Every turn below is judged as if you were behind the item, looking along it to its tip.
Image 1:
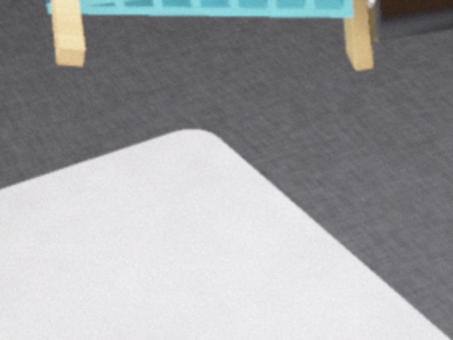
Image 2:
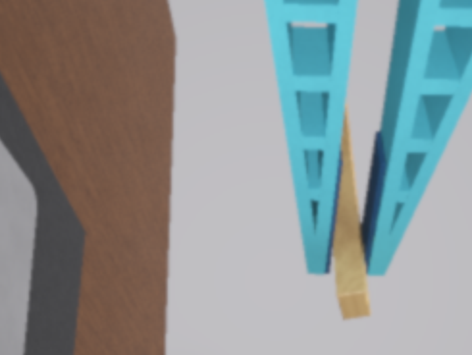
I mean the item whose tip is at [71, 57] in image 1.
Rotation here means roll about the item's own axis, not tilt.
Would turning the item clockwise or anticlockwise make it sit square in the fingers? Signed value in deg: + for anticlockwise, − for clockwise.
-15.4
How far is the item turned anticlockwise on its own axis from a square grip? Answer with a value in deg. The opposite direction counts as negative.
15.4
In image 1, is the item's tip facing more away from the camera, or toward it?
toward
